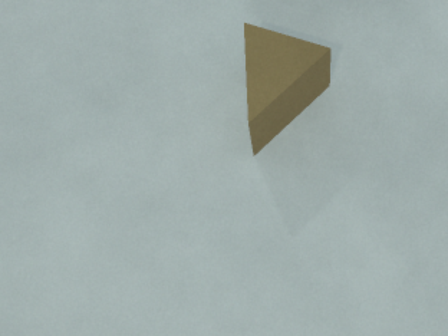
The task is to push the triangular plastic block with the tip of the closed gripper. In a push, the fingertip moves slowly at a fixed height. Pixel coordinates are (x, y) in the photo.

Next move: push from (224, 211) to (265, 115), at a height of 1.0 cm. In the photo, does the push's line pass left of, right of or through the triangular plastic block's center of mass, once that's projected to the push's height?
Through it

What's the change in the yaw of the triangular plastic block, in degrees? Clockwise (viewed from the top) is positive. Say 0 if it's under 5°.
0
